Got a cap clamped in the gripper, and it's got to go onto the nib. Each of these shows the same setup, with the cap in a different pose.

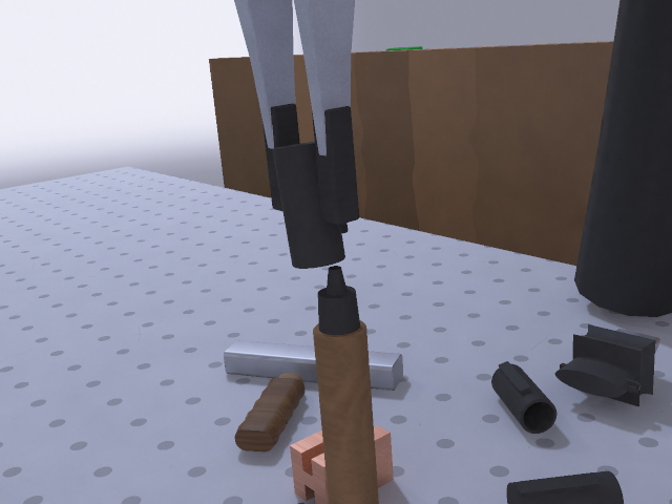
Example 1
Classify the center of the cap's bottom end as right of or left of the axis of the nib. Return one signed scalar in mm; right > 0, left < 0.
-5.0
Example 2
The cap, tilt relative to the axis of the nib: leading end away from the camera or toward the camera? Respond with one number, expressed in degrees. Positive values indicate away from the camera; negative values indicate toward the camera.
-6
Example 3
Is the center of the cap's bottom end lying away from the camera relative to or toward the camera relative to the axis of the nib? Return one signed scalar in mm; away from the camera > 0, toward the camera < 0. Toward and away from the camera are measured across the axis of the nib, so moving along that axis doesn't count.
+3.7
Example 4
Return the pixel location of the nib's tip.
(334, 267)
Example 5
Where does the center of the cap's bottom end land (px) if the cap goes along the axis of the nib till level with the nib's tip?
(319, 265)

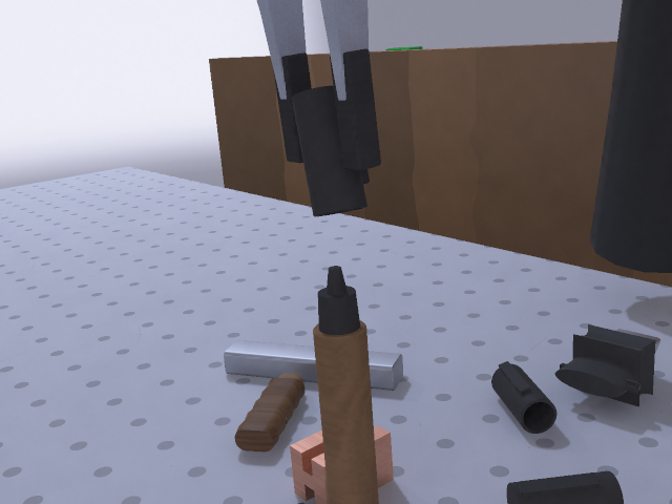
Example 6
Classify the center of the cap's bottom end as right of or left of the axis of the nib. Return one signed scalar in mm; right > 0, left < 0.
+3.3
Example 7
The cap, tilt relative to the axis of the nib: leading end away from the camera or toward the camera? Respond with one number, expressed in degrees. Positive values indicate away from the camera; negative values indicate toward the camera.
-16
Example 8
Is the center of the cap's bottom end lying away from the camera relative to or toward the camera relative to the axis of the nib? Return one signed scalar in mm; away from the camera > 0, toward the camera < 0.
+2.8
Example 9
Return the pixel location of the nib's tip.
(334, 267)
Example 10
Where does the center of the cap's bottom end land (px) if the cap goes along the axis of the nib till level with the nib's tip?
(344, 264)

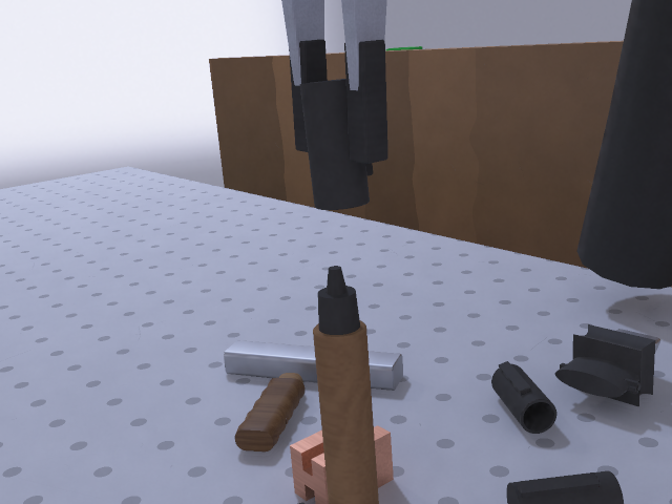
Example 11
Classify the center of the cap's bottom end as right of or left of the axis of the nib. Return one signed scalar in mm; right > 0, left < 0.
+4.0
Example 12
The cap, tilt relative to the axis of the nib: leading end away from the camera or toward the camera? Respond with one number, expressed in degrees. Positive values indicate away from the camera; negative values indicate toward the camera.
-2
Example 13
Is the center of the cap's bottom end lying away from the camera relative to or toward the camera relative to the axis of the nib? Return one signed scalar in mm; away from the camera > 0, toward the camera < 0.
+2.6
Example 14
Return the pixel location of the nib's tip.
(334, 267)
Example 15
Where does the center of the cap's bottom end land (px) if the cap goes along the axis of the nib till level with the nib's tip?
(346, 264)

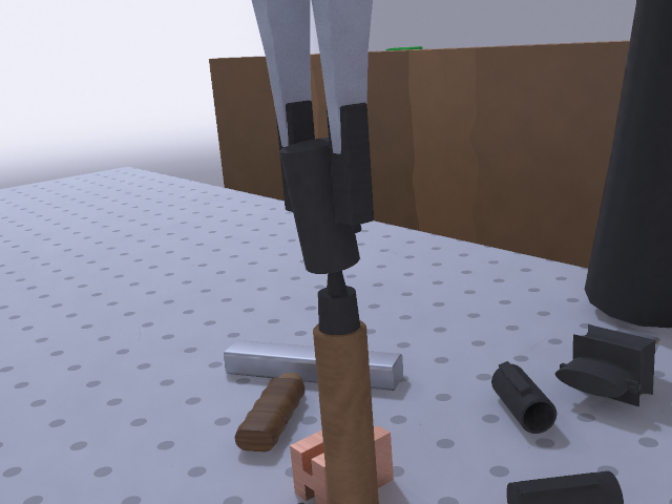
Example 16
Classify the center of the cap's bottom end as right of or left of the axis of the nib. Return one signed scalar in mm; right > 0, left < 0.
-0.5
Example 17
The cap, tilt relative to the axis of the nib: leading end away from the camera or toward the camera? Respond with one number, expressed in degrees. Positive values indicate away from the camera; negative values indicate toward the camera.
+2
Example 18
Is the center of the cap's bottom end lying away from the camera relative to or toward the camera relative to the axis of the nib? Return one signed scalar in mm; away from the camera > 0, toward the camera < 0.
-3.4
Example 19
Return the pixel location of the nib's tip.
(334, 267)
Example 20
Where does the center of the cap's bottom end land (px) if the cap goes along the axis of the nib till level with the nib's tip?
(333, 271)

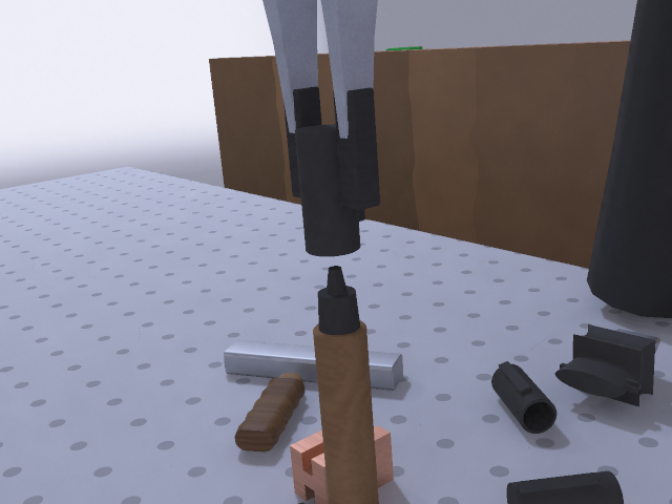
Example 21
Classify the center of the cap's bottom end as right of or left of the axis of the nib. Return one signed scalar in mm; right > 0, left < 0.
0.0
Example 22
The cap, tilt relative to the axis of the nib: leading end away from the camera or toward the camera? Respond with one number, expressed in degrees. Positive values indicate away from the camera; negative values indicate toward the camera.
0
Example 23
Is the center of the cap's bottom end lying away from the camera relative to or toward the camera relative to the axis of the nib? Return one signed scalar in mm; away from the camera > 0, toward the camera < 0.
0.0
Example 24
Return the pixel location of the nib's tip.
(334, 267)
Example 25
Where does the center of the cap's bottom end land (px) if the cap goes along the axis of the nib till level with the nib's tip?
(334, 267)

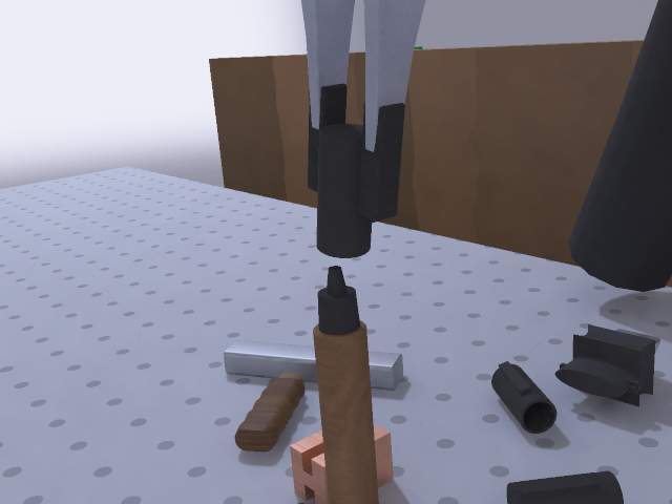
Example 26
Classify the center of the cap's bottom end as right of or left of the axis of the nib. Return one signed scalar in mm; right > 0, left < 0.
+3.3
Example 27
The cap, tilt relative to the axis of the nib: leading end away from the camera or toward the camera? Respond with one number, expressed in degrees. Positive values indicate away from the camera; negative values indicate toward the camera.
+9
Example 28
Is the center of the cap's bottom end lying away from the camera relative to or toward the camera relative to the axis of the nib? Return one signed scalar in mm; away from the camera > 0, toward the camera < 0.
+3.5
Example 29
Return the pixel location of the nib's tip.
(334, 267)
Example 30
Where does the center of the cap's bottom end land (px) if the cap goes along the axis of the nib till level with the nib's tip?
(344, 263)

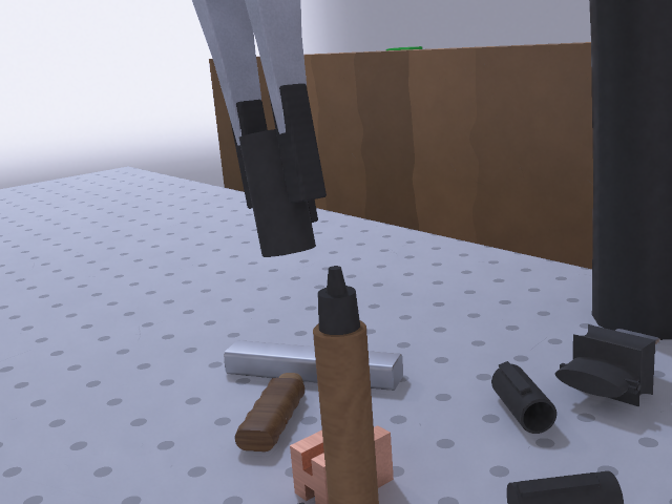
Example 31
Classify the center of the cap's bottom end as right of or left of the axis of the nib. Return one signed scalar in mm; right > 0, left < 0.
-14.3
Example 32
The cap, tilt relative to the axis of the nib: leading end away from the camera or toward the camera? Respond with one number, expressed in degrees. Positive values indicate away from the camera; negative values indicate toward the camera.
-10
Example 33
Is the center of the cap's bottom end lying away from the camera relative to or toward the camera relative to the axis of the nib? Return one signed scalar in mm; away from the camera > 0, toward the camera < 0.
+1.9
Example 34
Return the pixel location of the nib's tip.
(334, 267)
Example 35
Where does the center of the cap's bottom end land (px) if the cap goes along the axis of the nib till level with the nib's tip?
(291, 270)

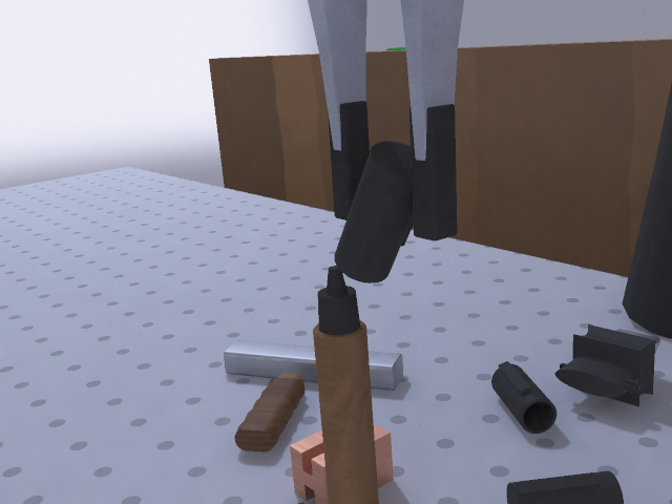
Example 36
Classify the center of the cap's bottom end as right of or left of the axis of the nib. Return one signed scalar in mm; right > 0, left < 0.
+8.6
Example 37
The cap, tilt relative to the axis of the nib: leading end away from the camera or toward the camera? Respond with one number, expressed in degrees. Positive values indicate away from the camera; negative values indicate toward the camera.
+23
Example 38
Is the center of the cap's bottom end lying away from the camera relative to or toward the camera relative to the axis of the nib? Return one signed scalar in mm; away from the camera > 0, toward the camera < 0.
-12.9
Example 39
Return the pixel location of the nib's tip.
(334, 267)
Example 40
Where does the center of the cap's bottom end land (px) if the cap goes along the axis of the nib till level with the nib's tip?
(362, 278)
